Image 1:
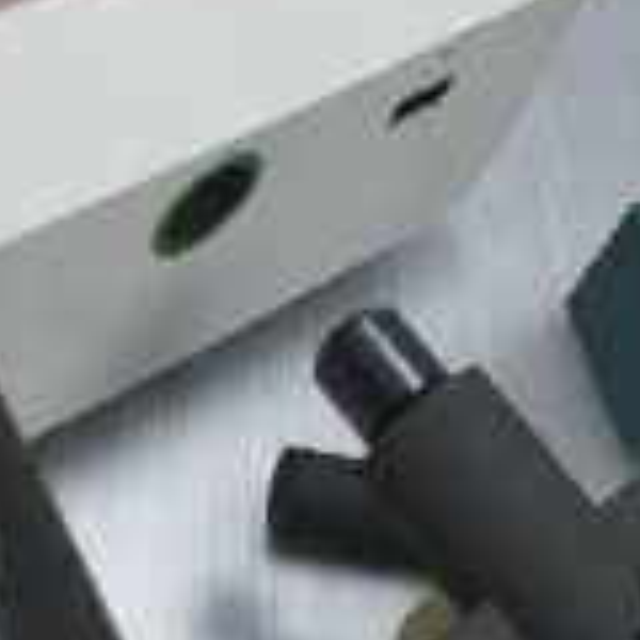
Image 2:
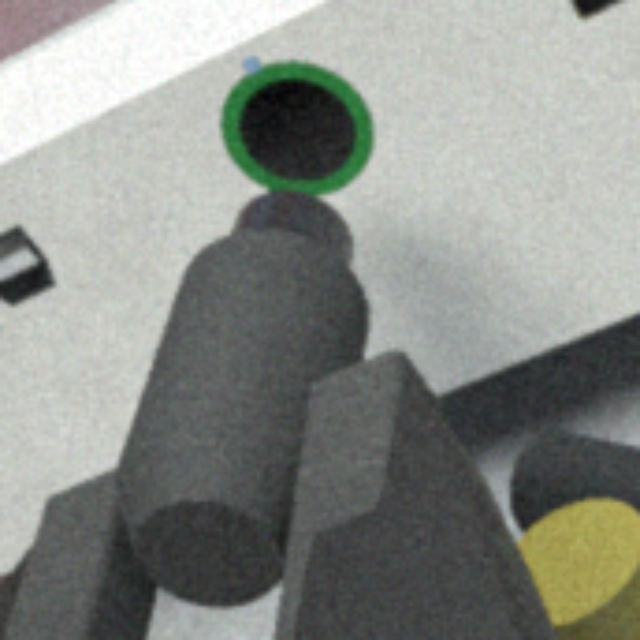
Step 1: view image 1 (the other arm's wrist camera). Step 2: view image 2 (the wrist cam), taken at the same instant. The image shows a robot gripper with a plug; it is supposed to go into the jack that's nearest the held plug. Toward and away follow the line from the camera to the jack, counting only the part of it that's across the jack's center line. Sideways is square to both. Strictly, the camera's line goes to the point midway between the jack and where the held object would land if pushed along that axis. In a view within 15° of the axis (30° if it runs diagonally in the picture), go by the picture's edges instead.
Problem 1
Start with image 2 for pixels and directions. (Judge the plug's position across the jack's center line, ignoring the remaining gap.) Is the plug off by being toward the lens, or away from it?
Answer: Toward the lens, 2.0 mm.
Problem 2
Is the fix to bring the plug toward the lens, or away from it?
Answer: Away from the lens, 2.0 mm.
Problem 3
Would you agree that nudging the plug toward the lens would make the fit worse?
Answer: Yes
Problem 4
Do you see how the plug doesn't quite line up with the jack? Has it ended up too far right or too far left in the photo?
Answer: It's ended up too far right.
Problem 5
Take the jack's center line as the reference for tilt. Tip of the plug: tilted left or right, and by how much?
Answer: Right by 2°
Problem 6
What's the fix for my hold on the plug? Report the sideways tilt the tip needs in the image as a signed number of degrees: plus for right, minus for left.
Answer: -2°
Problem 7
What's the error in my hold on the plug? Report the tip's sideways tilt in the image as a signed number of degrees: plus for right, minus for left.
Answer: 2°
